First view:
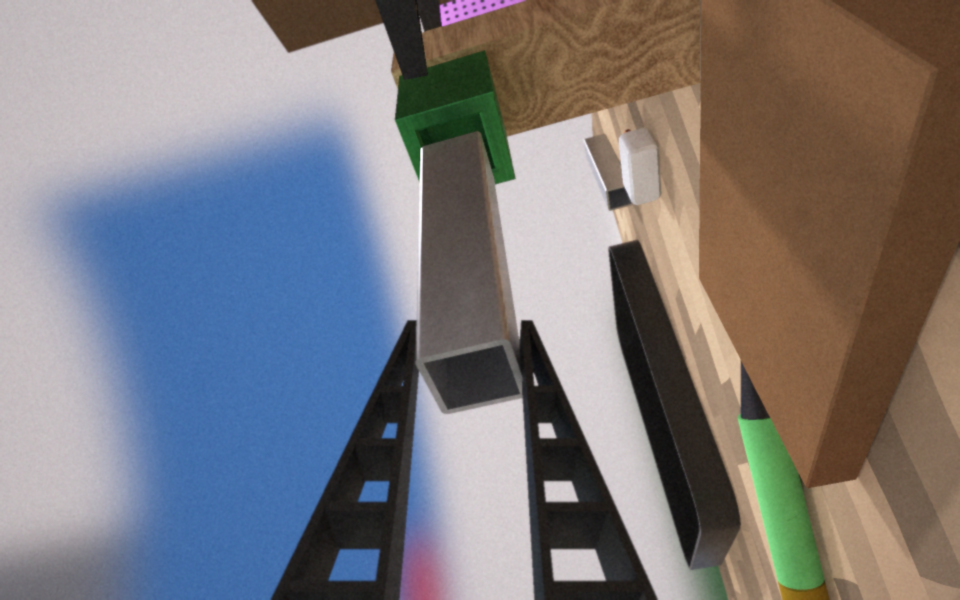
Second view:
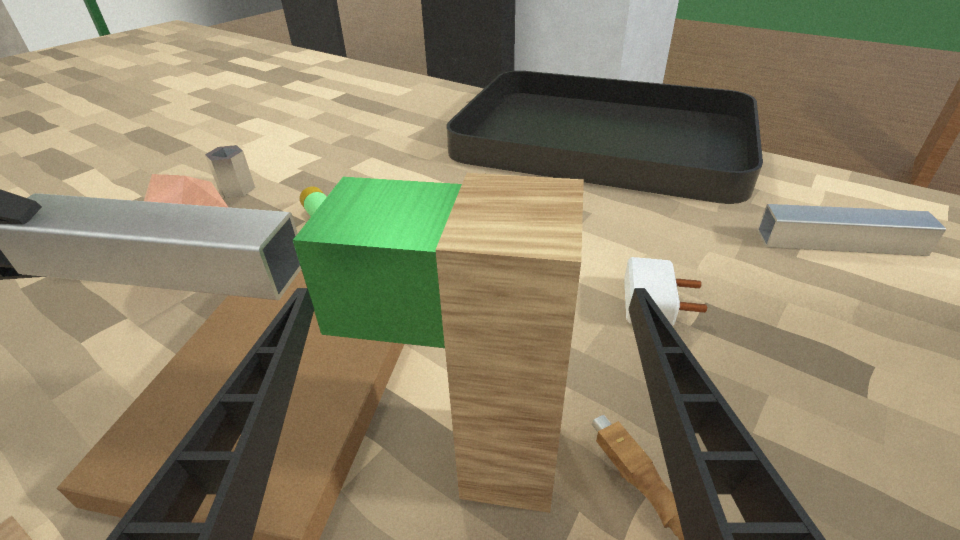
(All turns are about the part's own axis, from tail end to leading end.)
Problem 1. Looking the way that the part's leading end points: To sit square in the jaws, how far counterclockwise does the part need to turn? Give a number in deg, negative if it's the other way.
-15
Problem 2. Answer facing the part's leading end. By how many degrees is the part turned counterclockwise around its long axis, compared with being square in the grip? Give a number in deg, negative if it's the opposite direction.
-15
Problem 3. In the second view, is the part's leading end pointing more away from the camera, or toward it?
toward
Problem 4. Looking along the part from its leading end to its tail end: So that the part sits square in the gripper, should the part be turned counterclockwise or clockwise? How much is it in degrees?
15° counterclockwise
